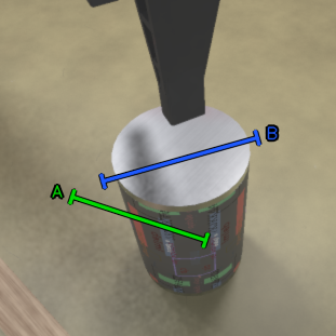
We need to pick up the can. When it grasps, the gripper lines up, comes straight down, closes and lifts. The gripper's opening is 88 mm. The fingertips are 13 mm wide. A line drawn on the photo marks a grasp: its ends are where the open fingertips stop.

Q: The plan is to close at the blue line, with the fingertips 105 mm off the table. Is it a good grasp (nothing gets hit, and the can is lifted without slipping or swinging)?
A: Yes
